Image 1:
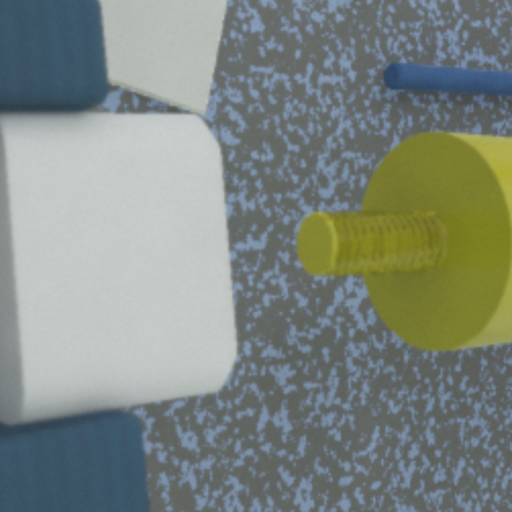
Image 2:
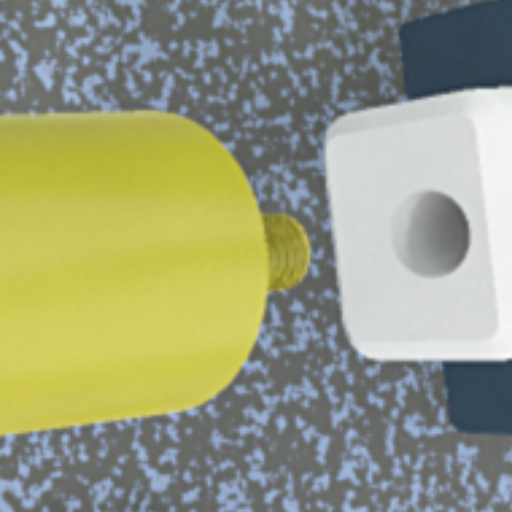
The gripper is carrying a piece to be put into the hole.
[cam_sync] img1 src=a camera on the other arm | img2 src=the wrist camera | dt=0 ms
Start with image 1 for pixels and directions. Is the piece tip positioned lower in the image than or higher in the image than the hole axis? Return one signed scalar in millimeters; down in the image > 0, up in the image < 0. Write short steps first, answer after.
Tip at (314, 244), hole at (195, 250)
Gap along the axis ≈ 18.6 mm
Pushed straight in, it lands at (178, 254)
Its miss has a component of 3.1 px down in the image
Scale that way ≈ 9.31 px/mm
Offset = 3.1 / 9.31 = 0.3 mm
Answer: 0.3
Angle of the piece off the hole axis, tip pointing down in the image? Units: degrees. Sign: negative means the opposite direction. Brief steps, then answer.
Tip at (314, 244)
30 mm back along its center line: (494, 240)
If it were straight, that would be at (492, 230)
The difference has a component of 9.8 px down in the image
At about 7.44 px/mm, that's 9.8 / 7.44 = 1.3 mm
Its rear end leans asin(1.3 / 30) = 2° that way, so its tip points up in the image
Answer: -2
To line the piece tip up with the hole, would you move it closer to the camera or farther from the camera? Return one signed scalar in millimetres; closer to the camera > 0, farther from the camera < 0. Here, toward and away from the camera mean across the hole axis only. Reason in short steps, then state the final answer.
Image 1: tip at (314, 244), hole at (195, 250)
Image 2: tip at (279, 251), hole at (429, 234)
Let g be the gap along the axis, d the offset away from image 1's camera, and s the offset downward in image 1
s ≈ 0.3 mm
In image 1 it looks 14.2 mm out along the axis: 0.86 g - 0.5 d = 14.2
In image 2 it looks 13.7 mm out along the axis: 0.58 g + 0.82 d - 0.03 s = 13.7
Solving: g = 18.6 mm, d = 3.6 mm
Answer: 3.6
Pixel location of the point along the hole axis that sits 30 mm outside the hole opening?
(407, 234)
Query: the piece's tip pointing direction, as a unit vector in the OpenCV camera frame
[-0.86, 0.02, -0.51]
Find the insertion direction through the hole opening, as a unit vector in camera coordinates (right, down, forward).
[-0.86, 0.06, -0.52]
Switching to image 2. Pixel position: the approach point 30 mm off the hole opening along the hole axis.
(228, 264)
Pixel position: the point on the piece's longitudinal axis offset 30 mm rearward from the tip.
(48, 270)
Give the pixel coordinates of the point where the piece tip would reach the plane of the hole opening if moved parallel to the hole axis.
(397, 234)
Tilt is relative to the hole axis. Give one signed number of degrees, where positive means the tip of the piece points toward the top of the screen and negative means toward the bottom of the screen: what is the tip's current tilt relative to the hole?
-2
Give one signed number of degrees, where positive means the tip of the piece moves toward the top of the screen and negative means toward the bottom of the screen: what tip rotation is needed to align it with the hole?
2
